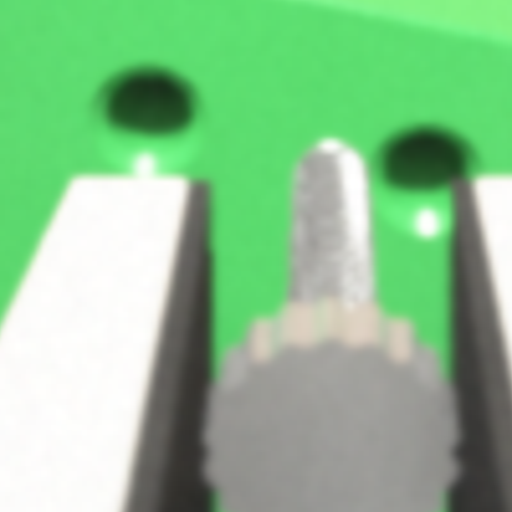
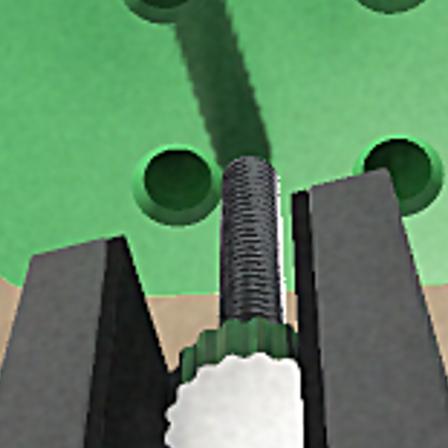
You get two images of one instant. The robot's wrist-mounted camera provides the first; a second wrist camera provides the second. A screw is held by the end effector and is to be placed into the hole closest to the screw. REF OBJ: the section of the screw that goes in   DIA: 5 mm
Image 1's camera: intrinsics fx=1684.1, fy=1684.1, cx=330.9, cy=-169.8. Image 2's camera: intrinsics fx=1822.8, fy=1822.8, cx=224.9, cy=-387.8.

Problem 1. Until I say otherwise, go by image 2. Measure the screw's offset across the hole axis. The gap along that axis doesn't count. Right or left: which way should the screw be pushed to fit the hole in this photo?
It should be pushed to the left.
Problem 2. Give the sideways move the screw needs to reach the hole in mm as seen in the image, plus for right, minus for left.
-6 mm
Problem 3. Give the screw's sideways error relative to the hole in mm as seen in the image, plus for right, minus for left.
+6 mm
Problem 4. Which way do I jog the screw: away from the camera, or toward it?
away
